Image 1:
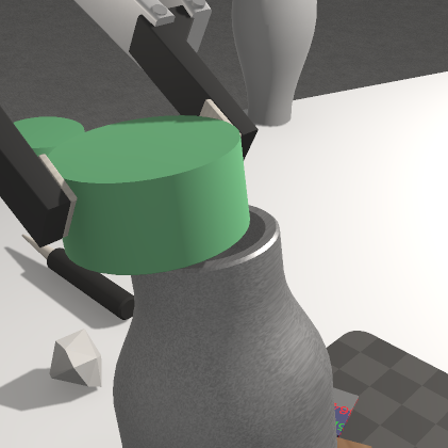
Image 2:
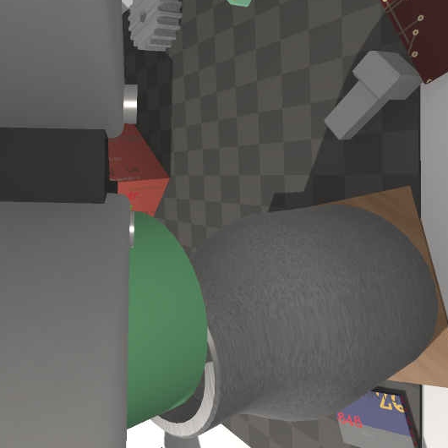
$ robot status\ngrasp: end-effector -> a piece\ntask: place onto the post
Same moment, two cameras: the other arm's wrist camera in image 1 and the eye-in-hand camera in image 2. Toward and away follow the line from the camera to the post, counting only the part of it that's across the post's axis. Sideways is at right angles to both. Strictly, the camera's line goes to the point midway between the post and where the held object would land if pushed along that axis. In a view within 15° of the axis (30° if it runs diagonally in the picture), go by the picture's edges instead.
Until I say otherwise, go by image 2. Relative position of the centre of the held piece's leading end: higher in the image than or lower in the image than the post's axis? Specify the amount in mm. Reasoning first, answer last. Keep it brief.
Leading end at [138, 306], post at [157, 352]
Gap along the axis ≈ 6.9 mm
Pushed straight on, it lands at [158, 300]
Its miss has a component of 48.8 px up in the image
Scale that way ≈ 3.83 px/mm
Offset = 48.8 / 3.83 = 12.7 mm
Final answer: higher, 12.7 mm
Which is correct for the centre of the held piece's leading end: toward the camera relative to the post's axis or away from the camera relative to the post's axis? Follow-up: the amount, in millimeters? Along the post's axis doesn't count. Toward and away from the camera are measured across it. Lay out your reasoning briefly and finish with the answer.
Image 2: leading end at [138, 306], post at [157, 352]
Image 1: leading end at [158, 229], post at [202, 232]
Let g be the gap along the axis, d the offset away from image 2's camera, and s the offset downward in image 2
s ≈ -12.8 mm
In image 2 it looks 0.9 mm out along the axis: 0.82 g + 0.57 d + 0.04 s = 0.9
In image 1 it looks -11.9 mm across the axis (right is positive): 0.92 d + 0.39 s = -11.9
Solving: g = 6.9 mm, d = -7.5 mm
Final answer: toward, 7.5 mm
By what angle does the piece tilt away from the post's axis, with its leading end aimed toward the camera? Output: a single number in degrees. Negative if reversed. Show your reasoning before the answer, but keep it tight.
If it were straight, the piece would be seen about 56° from end-on
It's seen about 56° from end-on
Its tail end leans 56 - 56 = 0°
Final answer: 0
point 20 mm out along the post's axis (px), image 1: [193, 168]
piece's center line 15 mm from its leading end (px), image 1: [149, 179]
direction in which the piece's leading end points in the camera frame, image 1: [0.09, 0.92, 0.39]
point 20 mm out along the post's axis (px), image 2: [94, 374]
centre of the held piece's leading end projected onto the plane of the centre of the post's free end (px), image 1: [161, 252]
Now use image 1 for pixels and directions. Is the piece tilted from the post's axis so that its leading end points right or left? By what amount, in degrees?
0°
